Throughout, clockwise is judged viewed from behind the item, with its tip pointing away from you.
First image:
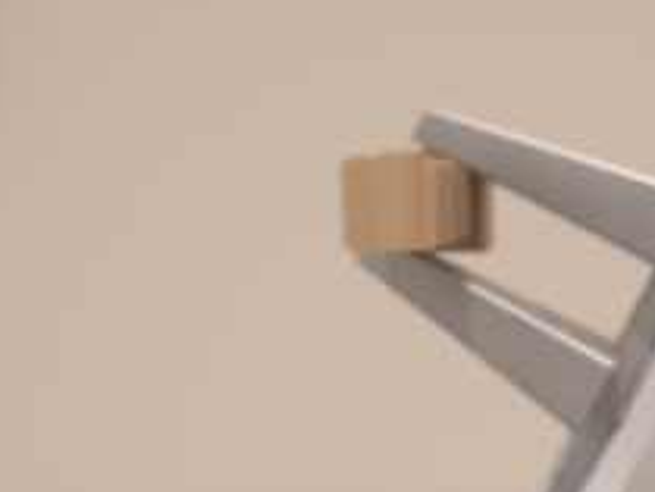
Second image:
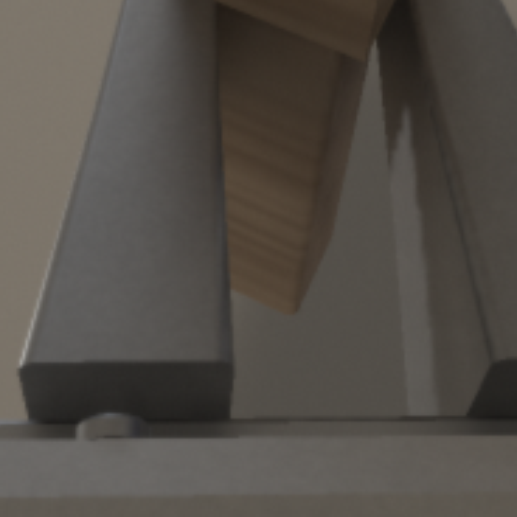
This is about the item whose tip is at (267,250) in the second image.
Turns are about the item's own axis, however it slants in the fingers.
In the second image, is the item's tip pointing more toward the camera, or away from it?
Away

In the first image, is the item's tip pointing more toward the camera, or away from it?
Toward

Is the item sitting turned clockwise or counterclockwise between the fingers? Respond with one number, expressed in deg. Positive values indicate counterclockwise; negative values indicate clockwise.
-27.3
